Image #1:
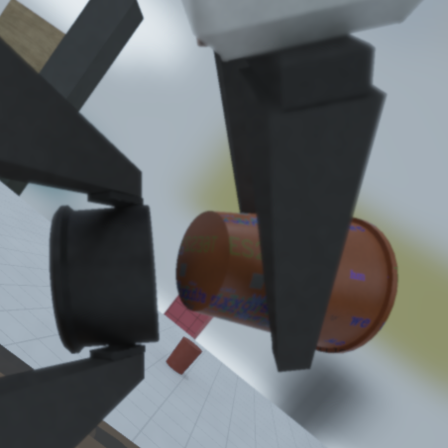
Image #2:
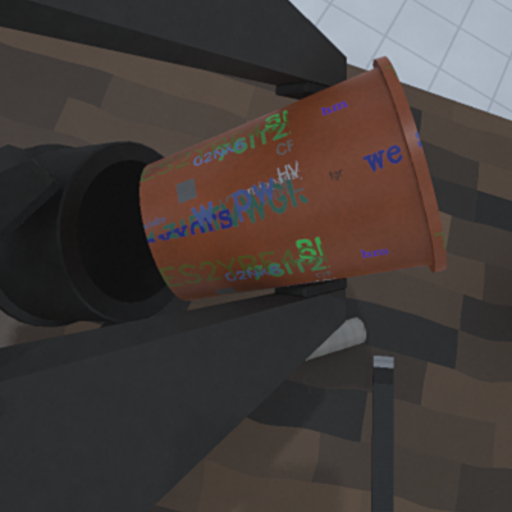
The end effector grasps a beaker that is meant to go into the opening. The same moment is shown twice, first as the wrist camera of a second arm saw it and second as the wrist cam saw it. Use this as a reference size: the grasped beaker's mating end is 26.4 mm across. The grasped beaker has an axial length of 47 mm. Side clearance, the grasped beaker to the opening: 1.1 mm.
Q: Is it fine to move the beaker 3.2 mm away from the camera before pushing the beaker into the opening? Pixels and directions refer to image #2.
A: No. Swing the beaker's back end 13 deg down in the image and 24 deg towards the camera, pivoting on its tip. Then make that move, and guide it straight in.
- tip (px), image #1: (200, 261)
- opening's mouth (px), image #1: (154, 273)
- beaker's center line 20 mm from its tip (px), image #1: (262, 272)
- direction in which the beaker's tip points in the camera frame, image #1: [-0.91, -0.14, -0.38]
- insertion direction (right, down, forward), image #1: [-1.00, 0.07, 0.03]
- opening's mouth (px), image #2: (136, 230)
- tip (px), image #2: (171, 231)
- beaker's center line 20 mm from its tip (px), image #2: (273, 202)
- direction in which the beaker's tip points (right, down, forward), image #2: [-0.96, 0.27, 0.02]
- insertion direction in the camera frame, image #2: [-0.90, 0.07, 0.43]
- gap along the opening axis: 12.0 mm
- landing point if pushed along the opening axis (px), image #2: (124, 234)
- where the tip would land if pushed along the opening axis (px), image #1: (153, 264)
